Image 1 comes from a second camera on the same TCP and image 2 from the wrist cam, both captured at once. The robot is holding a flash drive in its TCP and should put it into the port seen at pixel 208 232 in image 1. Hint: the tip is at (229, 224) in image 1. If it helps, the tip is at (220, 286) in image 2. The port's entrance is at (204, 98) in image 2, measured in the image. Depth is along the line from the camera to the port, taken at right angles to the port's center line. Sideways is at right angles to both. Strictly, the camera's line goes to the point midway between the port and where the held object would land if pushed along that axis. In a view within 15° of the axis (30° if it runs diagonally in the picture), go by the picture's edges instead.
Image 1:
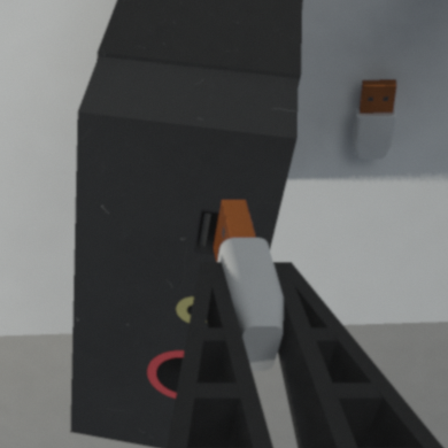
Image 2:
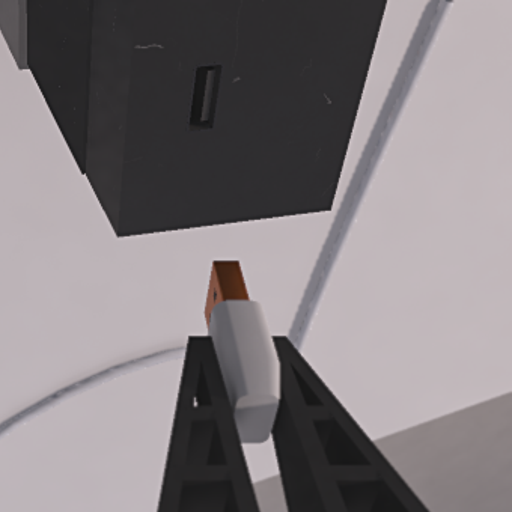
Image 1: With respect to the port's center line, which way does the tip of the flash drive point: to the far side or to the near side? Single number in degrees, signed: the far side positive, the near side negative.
0

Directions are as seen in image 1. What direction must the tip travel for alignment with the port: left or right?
Left

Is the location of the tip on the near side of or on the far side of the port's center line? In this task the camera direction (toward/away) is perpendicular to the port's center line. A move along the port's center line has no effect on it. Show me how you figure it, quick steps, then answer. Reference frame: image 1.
Image 1: tip at (229, 224), port at (208, 232)
Image 2: tip at (220, 286), port at (204, 98)
Let g be the gap along the axis, d the offset away from image 1's camera, and s the offset to the right in image 1
s ≈ 3.9 mm
In image 1 it looks -2.1 mm out along the axis: 0.64 g + 0.77 d - 0.01 s = -2.1
In image 2 it looks 26.9 mm out along the axis: 0.57 g - 0.65 d - 0.51 s = 26.9
Solving: g = 24.5 mm, d = -23.0 mm
Answer: Near side

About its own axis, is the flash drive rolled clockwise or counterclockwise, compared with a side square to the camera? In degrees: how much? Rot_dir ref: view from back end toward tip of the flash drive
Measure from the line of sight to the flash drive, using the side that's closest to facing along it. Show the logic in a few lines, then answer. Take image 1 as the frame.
Across its tip, its midline runs from (217, 224) to (241, 224)
Square to the camera, that would run from (217, 227) to (241, 221)
So it's rolled about 18° clockwise
Answer: Clockwise, 18°

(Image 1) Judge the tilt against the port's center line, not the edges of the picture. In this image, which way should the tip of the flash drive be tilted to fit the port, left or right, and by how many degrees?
Right, 13 degrees

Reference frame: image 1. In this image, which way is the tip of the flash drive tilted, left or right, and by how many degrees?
Left, 13 degrees

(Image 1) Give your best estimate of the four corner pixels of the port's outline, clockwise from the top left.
(201, 210), (222, 213), (215, 253), (195, 251)

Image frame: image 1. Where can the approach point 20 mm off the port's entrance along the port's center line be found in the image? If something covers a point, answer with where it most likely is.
(200, 292)

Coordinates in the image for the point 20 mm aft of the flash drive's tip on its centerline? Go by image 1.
(246, 297)

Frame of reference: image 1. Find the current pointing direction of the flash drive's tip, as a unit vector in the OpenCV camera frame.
[0.00, -0.68, 0.73]

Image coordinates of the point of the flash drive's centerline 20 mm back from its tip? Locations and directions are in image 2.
(240, 365)

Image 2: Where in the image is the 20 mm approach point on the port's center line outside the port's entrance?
(248, 153)

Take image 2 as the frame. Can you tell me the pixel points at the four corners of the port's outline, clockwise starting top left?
(196, 66), (222, 64), (212, 128), (188, 131)

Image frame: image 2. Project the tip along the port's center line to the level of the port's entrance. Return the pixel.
(174, 210)

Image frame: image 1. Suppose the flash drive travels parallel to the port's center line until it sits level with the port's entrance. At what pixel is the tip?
(237, 150)

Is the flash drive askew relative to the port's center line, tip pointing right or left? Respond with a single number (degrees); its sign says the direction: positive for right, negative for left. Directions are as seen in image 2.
11

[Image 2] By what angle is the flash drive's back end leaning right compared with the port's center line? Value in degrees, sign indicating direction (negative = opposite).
-11

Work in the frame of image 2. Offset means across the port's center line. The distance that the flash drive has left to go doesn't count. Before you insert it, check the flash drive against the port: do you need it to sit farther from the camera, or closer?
Closer

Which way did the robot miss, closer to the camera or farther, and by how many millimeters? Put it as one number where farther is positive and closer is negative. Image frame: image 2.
+17.1 mm
